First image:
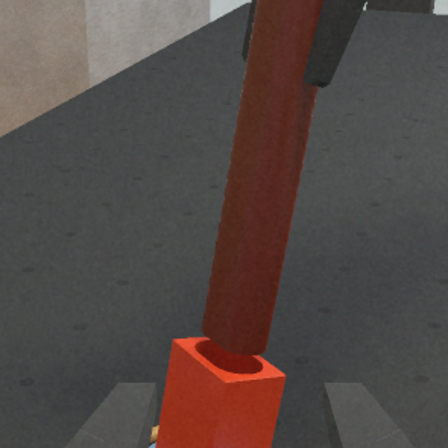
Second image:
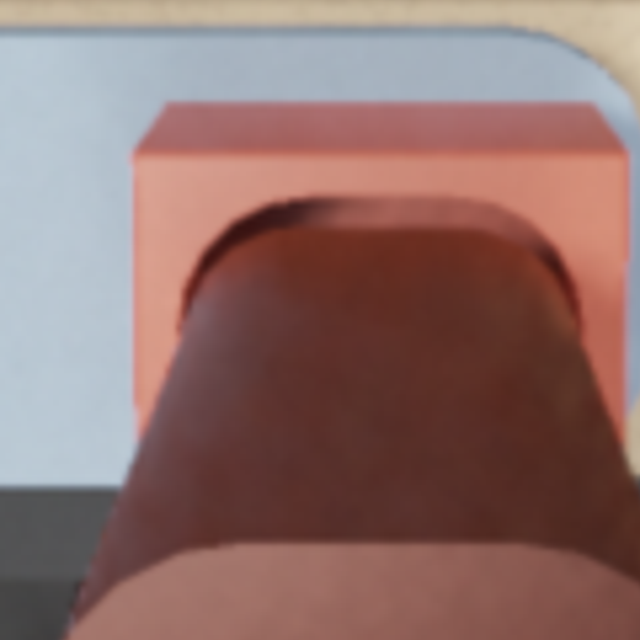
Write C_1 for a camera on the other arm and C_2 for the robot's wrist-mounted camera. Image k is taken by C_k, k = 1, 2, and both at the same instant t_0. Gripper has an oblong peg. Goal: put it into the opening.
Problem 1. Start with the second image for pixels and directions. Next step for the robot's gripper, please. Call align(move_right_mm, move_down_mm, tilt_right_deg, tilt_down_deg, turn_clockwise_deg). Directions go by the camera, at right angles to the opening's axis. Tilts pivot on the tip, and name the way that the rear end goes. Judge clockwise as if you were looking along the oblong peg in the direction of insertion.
align(0.0, -0.6, 0, 0, 0)
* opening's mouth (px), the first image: (228, 356)
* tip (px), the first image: (233, 339)
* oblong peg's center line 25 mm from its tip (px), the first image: (245, 272)
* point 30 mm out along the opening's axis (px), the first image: (243, 277)
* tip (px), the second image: (380, 349)
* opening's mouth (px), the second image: (380, 328)
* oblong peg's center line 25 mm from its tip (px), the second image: (380, 404)
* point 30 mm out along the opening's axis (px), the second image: (380, 393)
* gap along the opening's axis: 6.7 mm
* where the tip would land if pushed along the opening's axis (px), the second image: (380, 336)
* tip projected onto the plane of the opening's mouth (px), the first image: (230, 356)
